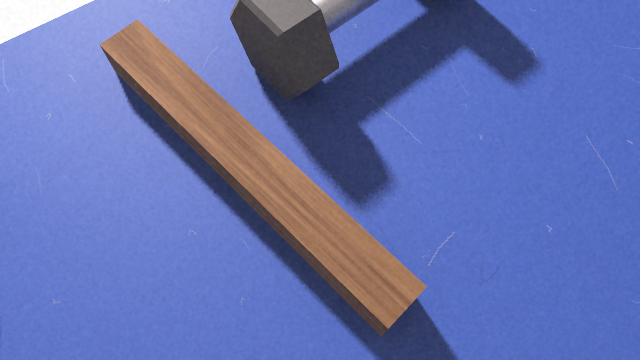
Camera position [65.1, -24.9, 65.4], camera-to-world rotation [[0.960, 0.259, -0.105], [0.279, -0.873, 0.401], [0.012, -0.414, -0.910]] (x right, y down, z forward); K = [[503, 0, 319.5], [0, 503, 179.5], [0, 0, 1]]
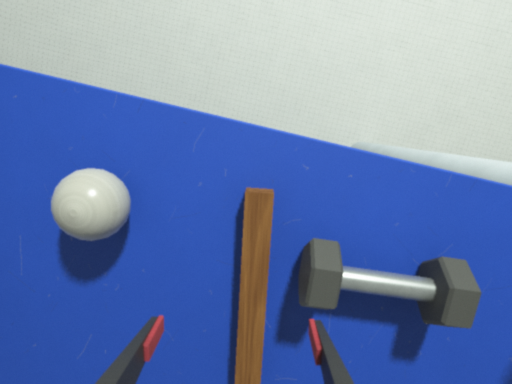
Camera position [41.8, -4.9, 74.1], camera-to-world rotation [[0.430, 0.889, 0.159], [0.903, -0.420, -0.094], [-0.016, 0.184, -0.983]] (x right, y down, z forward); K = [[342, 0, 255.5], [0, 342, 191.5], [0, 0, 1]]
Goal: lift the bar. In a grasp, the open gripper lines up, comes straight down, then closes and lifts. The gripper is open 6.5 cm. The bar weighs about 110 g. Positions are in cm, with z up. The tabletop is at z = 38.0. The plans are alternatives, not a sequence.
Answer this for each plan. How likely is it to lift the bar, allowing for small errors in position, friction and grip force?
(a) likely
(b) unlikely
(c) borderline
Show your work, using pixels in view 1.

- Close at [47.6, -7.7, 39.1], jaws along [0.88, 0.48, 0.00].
Open fingertips: [78, 55] and [180, 38]
Their height above the table: 1.1 cm
Way in: clear.
The fingers overlap it by 1.5 cm from their tips.
They meet a corner or a slope.
That's too steep for friction to hold.
Answer: b

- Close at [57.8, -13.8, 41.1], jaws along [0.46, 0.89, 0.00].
Open fingertips: [197, 192] and [285, 116]
Their height above the table: 3.1 cm
Way in: clear.
Between the pads: nothing. They close 0.4 cm short of it.
Answer: b

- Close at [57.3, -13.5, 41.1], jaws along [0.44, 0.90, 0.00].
Open fingertips: [191, 187] and [278, 110]
Their height above the table: 3.1 cm
Way in: clear.
Between the pads: nothing. They close 0.4 cm short of it.
Answer: b
